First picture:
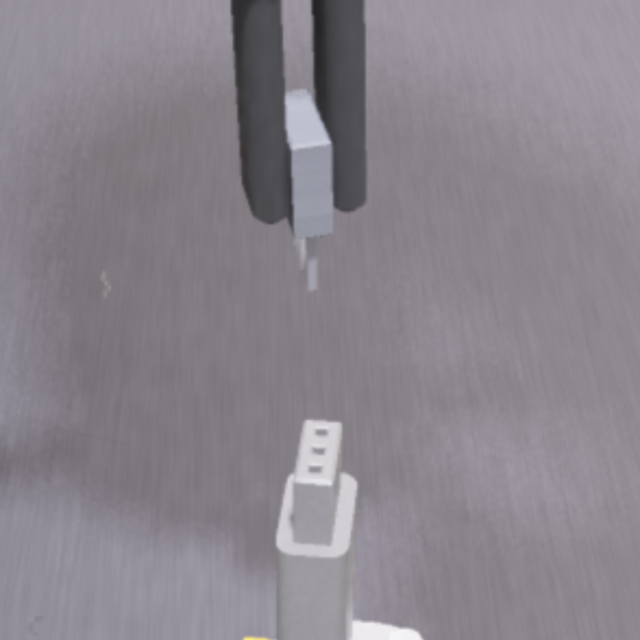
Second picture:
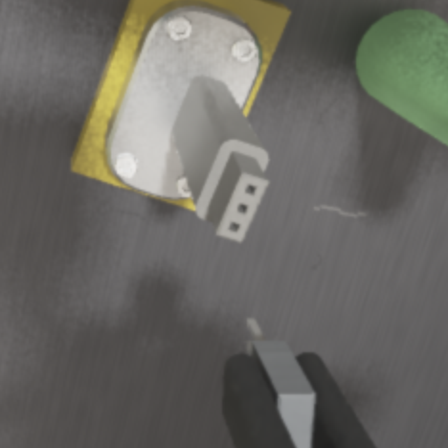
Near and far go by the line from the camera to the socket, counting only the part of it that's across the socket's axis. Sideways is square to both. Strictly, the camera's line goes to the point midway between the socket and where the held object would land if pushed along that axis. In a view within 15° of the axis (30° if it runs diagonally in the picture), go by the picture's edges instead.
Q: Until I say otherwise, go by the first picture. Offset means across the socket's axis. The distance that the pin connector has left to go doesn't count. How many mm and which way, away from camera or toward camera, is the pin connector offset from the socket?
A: 13.7 mm away from the camera.
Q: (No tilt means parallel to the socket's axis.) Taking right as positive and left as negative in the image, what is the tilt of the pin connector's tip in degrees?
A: 2°
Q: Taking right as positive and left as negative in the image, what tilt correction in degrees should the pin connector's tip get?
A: -2°
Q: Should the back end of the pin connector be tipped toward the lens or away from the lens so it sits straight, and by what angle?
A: Away from the lens, 5°
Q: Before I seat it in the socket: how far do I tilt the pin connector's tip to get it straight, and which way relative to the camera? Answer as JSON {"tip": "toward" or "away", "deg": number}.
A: {"tip": "toward", "deg": 5}
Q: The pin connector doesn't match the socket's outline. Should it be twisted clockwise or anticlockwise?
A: clockwise
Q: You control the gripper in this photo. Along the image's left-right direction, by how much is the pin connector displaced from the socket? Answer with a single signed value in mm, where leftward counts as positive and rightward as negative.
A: +1.8 mm
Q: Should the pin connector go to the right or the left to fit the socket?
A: It should go to the right.
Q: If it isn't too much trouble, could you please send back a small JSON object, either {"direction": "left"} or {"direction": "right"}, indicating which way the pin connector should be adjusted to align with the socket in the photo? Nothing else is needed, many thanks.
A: {"direction": "right"}
